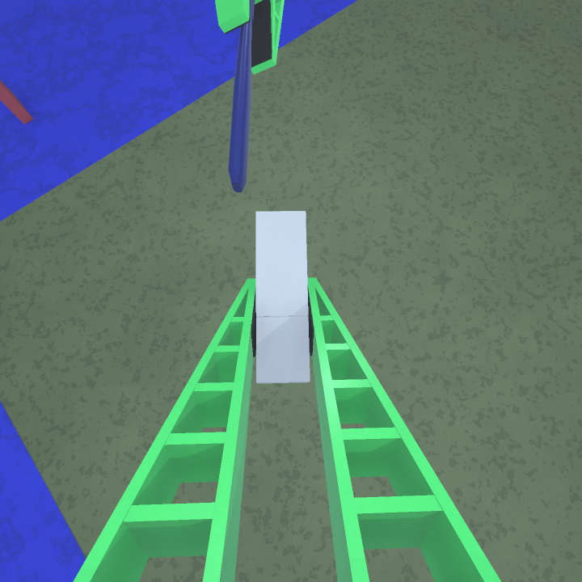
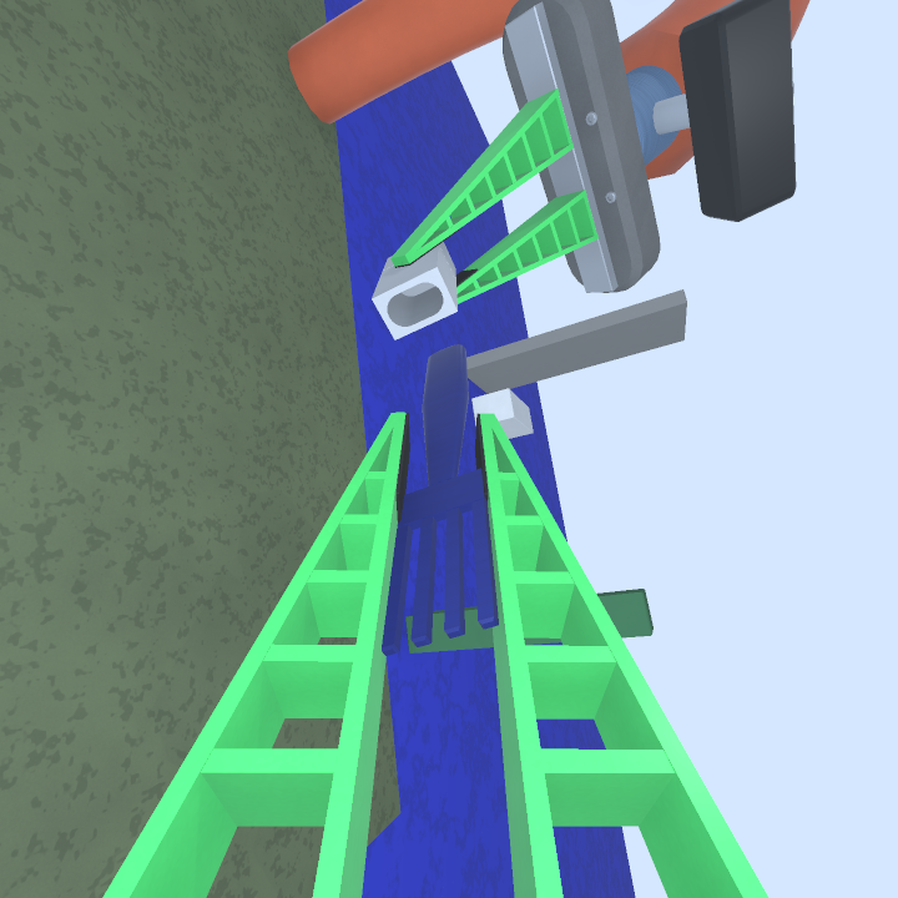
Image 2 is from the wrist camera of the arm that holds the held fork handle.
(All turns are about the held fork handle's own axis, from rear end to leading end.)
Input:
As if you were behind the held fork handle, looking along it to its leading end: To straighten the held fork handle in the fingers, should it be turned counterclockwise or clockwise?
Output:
Clockwise
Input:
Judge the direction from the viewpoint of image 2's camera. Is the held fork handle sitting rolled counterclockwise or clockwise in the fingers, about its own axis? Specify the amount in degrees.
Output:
24 deg counterclockwise
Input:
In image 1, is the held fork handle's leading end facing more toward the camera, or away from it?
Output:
Toward
